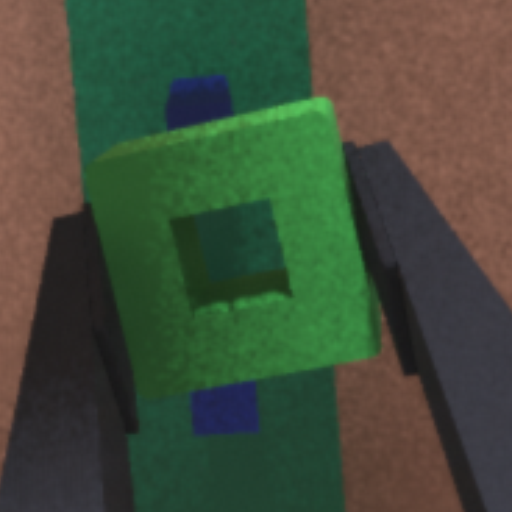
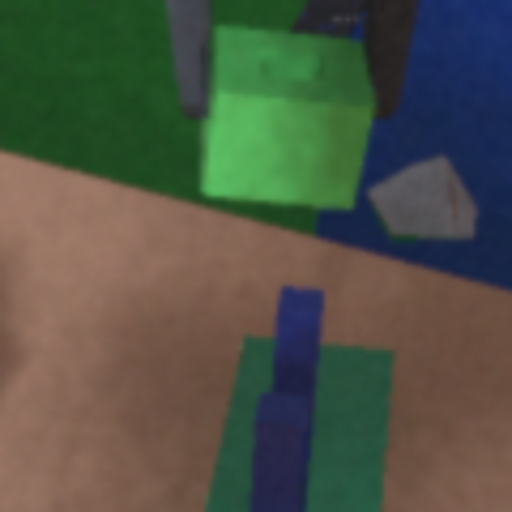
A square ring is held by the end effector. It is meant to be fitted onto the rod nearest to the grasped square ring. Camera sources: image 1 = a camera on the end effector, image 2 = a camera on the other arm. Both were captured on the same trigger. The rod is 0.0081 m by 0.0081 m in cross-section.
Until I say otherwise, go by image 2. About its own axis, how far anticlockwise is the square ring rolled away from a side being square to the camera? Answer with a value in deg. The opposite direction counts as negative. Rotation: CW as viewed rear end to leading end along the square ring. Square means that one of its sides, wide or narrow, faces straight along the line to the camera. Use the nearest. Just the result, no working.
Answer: 7
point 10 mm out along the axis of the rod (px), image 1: (201, 146)
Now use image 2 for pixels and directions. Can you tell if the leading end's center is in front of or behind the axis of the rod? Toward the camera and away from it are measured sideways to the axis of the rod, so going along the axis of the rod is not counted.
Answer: behind
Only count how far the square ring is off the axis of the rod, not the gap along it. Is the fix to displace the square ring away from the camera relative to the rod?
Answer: No
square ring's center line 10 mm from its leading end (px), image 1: (236, 247)
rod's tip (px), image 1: (201, 137)
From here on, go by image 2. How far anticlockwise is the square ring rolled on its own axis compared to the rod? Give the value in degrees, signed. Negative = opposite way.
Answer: 9
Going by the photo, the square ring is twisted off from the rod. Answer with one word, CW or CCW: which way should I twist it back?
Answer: CW
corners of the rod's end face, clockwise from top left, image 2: (260, 391), (308, 396), (304, 426), (254, 421)
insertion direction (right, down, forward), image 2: [0.00, 0.76, 0.65]
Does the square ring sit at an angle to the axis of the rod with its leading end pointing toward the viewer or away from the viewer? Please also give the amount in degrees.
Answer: away, 1°
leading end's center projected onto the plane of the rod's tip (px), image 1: (235, 176)
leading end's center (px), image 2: (275, 166)
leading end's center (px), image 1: (244, 228)
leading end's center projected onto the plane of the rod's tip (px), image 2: (263, 388)
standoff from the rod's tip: 40.6 mm
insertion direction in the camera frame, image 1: [0.13, -0.10, 0.99]
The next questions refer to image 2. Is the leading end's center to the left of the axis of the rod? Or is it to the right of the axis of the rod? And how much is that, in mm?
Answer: left, 3.3 mm
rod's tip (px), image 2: (281, 408)
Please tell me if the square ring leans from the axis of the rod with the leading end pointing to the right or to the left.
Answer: left
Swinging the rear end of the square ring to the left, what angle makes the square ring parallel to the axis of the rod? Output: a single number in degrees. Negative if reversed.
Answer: 6
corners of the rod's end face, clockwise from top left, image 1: (165, 107), (232, 101), (237, 168), (170, 173)
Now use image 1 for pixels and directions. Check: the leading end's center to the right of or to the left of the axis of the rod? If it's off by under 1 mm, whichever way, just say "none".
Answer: right
